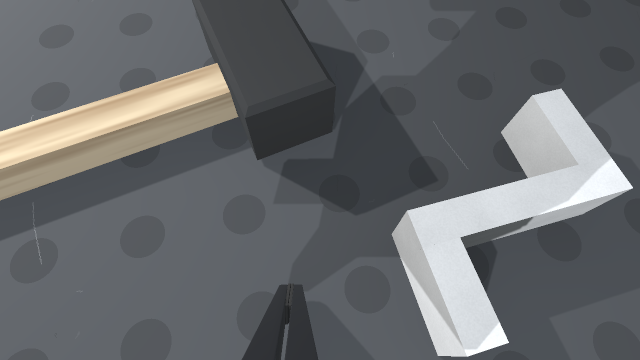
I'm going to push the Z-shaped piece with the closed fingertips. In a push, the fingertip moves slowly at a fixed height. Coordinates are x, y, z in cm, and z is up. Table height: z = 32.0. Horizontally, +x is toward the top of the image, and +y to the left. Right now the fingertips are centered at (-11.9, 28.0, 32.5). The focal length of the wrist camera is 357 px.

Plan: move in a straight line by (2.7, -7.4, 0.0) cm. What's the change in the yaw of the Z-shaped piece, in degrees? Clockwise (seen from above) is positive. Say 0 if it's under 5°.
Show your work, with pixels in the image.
The push goes from (291, 291) to (446, 234).
In the image, it goes mostly right.
The center of mass is at (503, 212). Projected to the push's height, it's at (493, 220).
The push's line passes through the center of mass.
Pushing right, through the center of mass, slides it with almost no turn.
Answer: 0

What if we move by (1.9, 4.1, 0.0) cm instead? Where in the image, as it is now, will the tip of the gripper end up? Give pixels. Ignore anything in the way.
(205, 250)

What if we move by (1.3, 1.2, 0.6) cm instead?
(263, 259)

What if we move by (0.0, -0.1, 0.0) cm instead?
(292, 291)
